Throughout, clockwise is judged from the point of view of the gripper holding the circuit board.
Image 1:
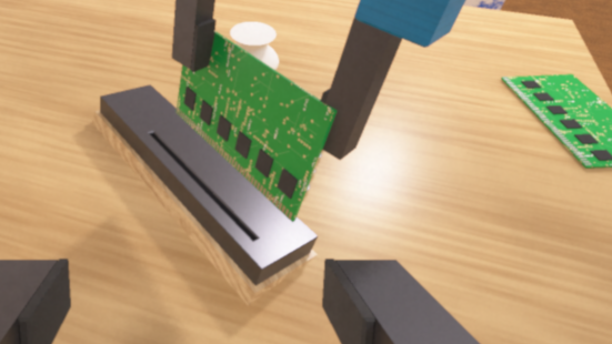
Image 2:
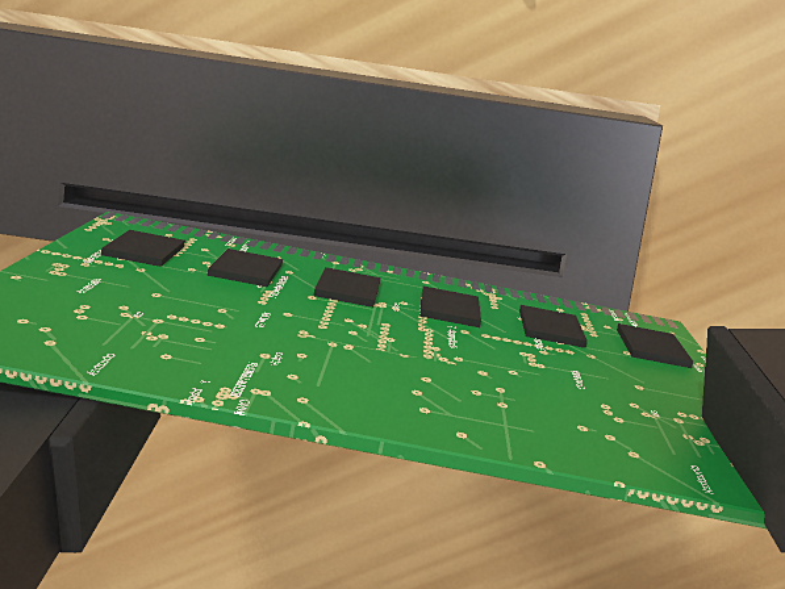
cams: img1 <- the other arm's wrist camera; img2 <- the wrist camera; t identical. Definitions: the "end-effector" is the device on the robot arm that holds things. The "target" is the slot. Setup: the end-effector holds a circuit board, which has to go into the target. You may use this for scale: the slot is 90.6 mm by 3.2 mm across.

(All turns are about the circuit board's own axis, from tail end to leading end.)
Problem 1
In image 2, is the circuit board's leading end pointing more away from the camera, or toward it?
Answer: away

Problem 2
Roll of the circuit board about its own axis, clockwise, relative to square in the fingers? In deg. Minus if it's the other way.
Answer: 11
